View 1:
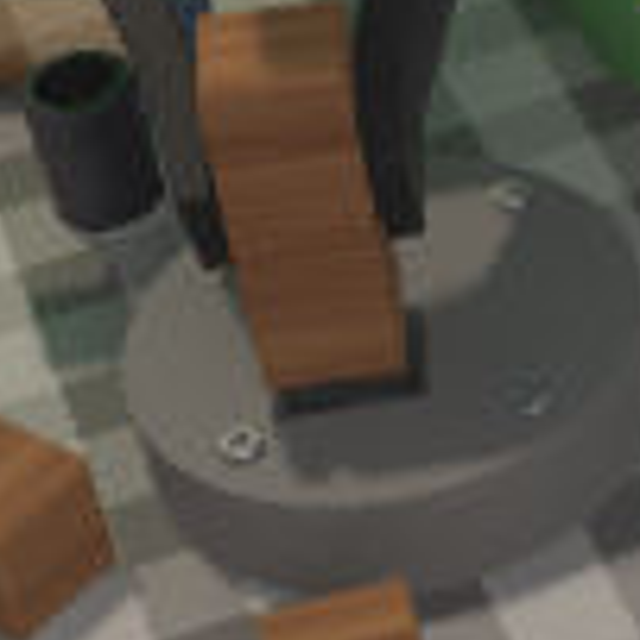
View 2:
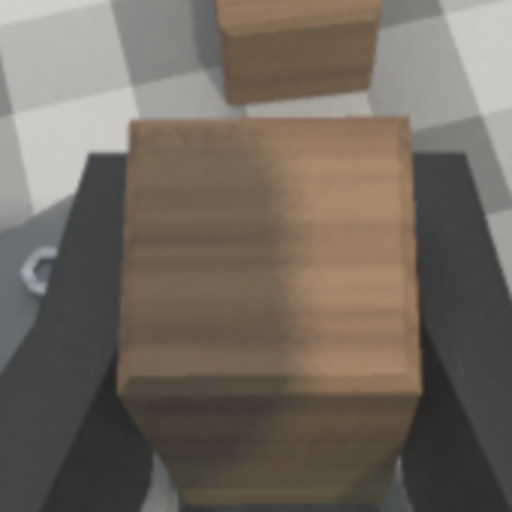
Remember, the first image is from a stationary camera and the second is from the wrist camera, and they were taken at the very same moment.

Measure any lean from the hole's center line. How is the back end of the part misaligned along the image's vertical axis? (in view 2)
Tilted down

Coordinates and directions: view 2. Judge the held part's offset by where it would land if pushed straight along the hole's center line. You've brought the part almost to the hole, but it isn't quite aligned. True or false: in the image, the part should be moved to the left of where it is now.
True

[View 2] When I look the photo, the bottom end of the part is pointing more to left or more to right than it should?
right

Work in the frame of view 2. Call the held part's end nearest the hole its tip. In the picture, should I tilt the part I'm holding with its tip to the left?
Yes
